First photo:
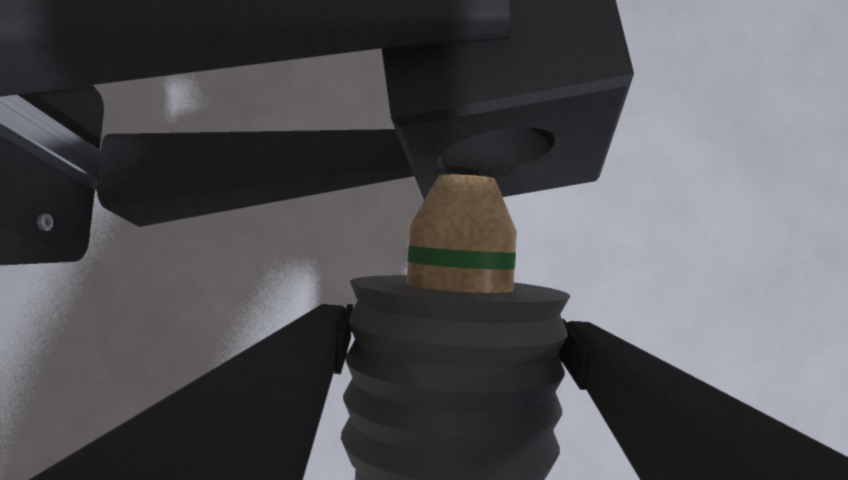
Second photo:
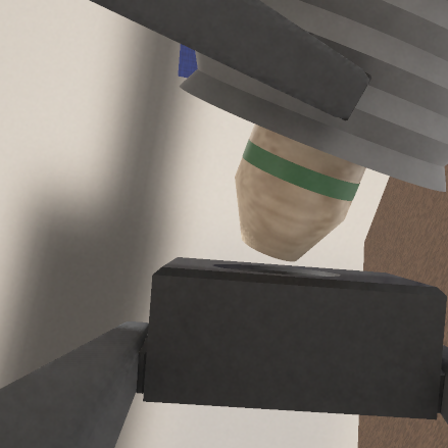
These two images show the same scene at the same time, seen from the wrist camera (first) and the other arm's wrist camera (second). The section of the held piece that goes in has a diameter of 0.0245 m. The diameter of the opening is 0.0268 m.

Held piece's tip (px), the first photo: [466, 177]
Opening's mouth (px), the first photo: [498, 155]
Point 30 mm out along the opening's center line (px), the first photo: [520, 279]
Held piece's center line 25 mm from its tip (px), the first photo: [459, 286]
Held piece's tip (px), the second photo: [269, 248]
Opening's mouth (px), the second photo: [276, 269]
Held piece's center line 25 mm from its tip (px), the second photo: [313, 137]
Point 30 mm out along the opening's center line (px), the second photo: [286, 136]
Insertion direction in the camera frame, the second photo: [-0.08, 1.00, 0.02]
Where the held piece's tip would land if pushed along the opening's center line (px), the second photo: [267, 271]
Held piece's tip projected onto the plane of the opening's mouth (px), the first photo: [463, 157]
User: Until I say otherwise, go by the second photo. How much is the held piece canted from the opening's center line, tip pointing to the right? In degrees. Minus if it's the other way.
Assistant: -16.8
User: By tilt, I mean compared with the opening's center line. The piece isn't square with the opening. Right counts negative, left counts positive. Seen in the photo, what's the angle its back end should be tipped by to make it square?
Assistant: 16.8°
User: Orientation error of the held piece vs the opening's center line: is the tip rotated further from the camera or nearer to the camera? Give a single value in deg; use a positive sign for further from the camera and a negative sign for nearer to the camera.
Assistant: 12.5
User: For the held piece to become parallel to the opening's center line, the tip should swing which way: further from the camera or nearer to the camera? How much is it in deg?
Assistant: 12.5 degrees nearer
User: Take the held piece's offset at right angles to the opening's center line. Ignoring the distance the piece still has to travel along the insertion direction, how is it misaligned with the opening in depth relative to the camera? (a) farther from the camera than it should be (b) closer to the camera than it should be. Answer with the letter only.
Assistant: b
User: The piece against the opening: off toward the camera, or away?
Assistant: toward the camera
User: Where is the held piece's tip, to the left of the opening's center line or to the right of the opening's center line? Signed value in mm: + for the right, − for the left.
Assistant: -2
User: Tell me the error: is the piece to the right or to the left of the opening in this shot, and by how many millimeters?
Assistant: To the left, 2 millimeters
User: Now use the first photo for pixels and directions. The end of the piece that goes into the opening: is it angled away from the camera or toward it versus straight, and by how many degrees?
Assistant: Toward the camera, 16.1°
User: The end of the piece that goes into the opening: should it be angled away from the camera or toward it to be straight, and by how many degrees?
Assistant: Away from the camera, 16.1°
